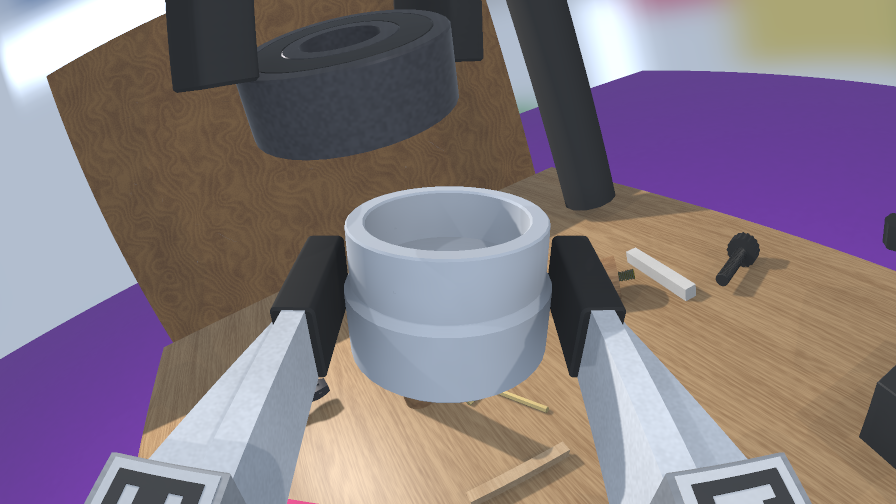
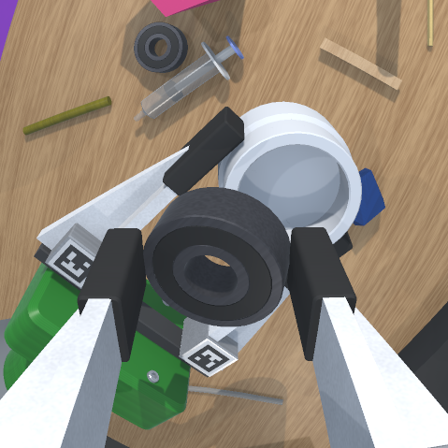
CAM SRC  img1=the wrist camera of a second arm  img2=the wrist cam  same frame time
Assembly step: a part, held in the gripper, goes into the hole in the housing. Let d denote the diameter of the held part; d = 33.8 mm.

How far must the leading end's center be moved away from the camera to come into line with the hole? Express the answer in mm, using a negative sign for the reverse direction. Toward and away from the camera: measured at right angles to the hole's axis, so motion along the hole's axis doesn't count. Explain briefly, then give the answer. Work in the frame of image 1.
Image 1: leading end at (354, 106), hole at (447, 215)
Image 2: leading end at (223, 246), hole at (294, 199)
Let g be the gap along the axis, d the offset away from image 1's camera, and s the offset to the right in image 1
s ≈ -16.1 mm
In image 1 it looks 17.8 mm out along the axis: 0.94 g + 0.35 d + 0.03 s = 17.8
In image 2 it looks -20.2 mm across the axis (right is positive): 0.88 d + 0.48 s = -20.2
Solving: g = 24.7 mm, d = -14.2 mm
So: 14.2
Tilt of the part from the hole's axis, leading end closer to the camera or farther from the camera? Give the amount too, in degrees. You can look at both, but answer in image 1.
16° farther
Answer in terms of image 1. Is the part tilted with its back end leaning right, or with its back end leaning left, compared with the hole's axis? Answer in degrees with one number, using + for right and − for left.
-7
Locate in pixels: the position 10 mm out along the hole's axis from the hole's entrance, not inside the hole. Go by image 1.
(447, 168)
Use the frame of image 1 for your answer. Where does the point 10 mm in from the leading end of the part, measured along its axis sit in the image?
(341, 48)
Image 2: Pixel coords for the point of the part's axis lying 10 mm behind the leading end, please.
(212, 272)
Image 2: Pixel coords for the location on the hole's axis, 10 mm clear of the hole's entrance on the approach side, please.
(299, 215)
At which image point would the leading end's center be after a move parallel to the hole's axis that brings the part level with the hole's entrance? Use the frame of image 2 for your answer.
(222, 202)
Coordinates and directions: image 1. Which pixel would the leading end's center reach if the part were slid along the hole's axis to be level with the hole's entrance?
(364, 247)
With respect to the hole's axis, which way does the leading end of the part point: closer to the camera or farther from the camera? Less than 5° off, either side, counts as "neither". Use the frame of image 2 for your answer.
neither
